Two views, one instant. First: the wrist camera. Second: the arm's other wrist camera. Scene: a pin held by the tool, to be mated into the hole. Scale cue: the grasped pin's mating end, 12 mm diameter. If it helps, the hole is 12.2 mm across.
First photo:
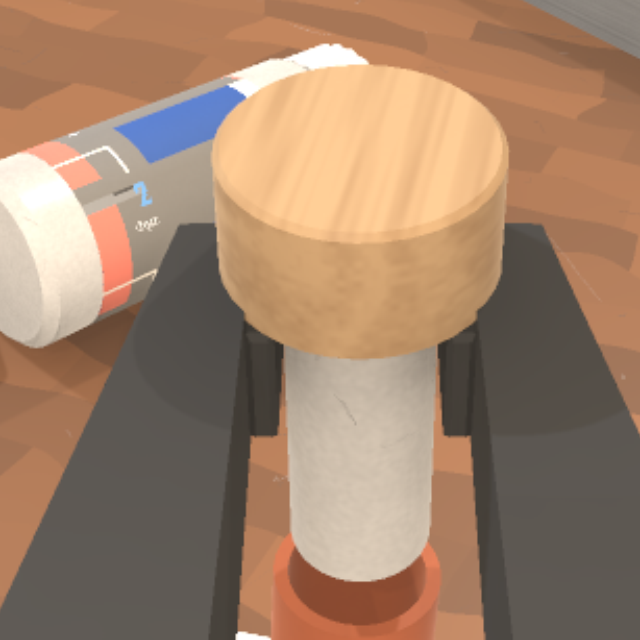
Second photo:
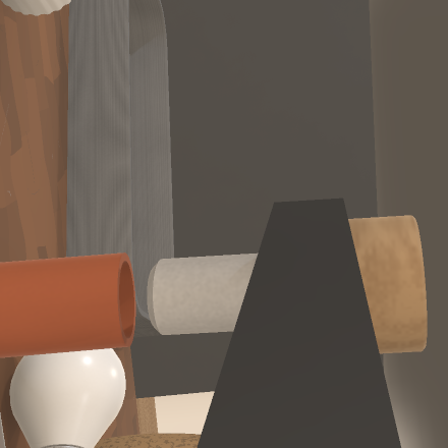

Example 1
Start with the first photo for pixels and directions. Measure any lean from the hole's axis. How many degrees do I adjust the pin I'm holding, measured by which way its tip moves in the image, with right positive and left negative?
-3°

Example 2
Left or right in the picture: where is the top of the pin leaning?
Left

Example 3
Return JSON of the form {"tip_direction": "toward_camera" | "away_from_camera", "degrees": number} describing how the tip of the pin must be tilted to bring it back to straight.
{"tip_direction": "toward_camera", "degrees": 6}

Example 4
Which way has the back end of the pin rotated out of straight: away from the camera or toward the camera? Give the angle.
Toward the camera, 6°
